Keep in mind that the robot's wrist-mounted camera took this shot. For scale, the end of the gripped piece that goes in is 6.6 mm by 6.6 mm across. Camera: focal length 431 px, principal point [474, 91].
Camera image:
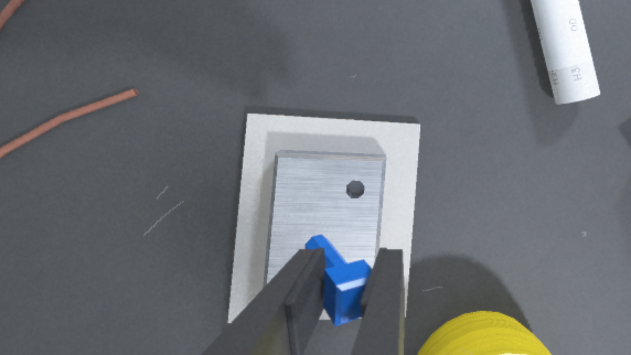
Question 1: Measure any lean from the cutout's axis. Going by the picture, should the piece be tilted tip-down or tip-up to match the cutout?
tip-down
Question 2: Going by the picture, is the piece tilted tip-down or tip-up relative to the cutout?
tip-up
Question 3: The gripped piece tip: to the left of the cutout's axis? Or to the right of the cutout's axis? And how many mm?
9.0 mm left
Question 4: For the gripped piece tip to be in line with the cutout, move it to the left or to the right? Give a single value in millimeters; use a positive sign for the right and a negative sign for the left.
9.0
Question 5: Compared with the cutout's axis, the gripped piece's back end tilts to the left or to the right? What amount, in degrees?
24° right
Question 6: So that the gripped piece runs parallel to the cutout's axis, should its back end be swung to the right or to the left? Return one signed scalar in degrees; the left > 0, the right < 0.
24
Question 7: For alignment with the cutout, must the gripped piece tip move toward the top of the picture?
Yes
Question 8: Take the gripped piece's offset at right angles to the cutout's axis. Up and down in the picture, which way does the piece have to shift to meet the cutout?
Up
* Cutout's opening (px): [355, 189]
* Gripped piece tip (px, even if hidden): [316, 245]
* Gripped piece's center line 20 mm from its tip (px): [339, 277]
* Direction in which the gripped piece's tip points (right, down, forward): [-0.60, -0.13, 0.79]
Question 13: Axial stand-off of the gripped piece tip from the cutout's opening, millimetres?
Unclear when looking along the axis: roughly 37 to 56 mm. A side view would settle it.
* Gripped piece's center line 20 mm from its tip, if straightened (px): [305, 271]
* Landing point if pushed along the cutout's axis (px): [331, 209]
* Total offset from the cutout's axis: 11.6 mm
